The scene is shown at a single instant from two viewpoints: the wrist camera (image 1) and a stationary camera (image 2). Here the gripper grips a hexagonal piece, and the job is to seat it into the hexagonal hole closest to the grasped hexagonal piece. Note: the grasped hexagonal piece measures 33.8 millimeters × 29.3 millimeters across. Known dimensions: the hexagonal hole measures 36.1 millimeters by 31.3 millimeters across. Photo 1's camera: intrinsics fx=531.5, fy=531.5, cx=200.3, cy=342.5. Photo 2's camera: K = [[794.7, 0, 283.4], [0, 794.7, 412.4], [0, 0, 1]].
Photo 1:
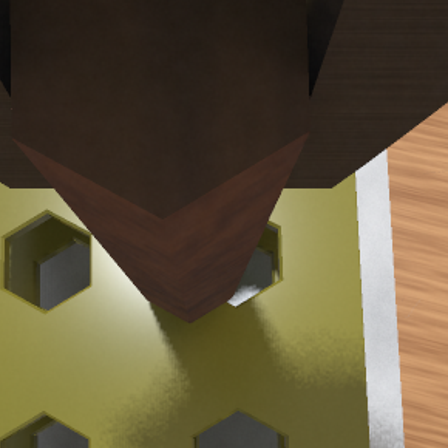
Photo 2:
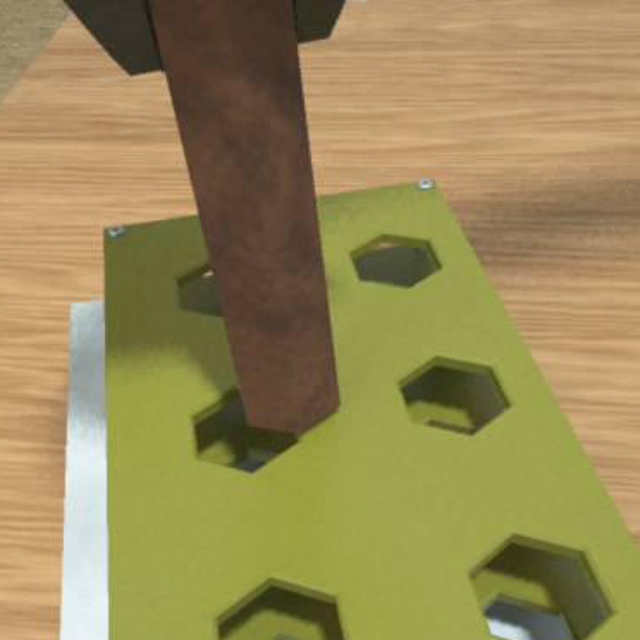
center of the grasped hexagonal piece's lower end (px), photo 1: (188, 275)
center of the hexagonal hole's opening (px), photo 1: (234, 254)
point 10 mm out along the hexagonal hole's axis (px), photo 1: (234, 246)
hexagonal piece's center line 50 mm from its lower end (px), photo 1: (184, 241)
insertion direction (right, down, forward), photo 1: [0.06, 0.11, 0.99]
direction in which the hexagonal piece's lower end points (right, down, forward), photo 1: [0.00, 0.04, 1.00]
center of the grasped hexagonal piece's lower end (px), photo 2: (290, 397)
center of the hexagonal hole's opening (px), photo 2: (244, 426)
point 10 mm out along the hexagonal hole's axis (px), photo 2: (241, 404)
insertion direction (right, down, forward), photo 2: [0.07, 0.68, 0.73]
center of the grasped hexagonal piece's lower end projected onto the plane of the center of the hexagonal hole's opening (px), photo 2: (290, 401)
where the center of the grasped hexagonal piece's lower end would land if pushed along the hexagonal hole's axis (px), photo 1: (189, 276)

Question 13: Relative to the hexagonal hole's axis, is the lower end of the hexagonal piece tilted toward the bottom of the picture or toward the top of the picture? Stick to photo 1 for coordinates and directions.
up

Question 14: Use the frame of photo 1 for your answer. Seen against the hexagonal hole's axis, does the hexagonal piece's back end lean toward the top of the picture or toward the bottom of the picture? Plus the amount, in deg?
down, 4°

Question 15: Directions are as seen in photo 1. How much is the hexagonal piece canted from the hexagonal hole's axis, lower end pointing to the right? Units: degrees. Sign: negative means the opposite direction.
-3

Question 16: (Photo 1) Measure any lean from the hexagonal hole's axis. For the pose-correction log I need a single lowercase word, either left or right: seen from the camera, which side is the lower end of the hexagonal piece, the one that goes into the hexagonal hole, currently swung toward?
left

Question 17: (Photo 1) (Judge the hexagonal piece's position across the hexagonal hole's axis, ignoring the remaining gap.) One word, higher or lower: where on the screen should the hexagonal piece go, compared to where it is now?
higher

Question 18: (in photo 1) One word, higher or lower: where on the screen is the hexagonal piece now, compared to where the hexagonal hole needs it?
lower

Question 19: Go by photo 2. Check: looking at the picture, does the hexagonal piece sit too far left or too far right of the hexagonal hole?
Too far right

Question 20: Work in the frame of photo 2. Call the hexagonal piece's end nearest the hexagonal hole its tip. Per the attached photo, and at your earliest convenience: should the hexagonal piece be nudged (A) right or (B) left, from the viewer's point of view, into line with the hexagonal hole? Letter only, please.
B

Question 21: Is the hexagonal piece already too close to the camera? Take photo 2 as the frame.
No
